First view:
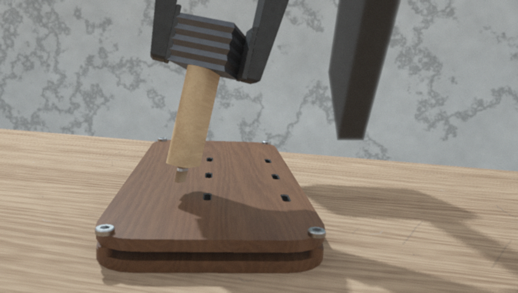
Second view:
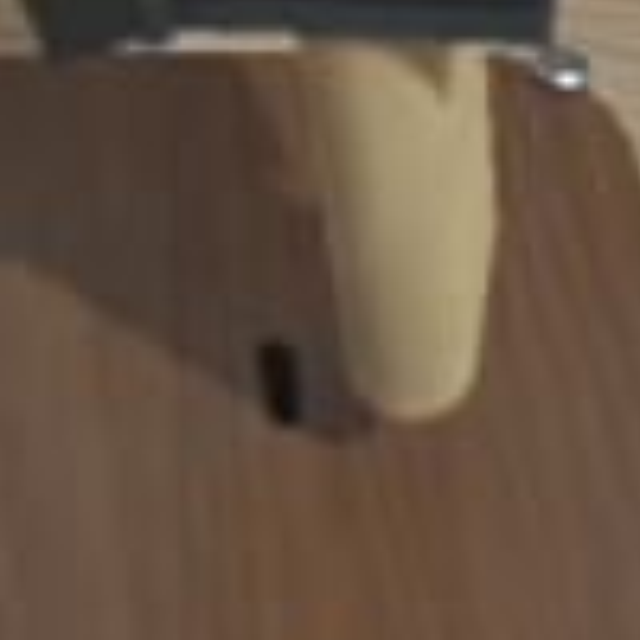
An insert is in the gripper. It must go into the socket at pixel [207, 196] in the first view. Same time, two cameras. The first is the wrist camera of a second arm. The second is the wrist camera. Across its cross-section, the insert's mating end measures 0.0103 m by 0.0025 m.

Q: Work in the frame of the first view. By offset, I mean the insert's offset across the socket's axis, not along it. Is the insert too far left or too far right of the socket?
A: left
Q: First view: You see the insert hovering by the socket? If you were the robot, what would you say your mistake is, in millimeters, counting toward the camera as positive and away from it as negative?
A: -3.2 mm
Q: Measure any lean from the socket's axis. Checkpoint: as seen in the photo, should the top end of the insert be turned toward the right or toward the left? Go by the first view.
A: left
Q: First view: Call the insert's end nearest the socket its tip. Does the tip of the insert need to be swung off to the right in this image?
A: Yes.
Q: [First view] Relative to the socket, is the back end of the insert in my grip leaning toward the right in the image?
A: Yes
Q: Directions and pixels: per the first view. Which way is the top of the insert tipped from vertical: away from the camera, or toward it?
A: away
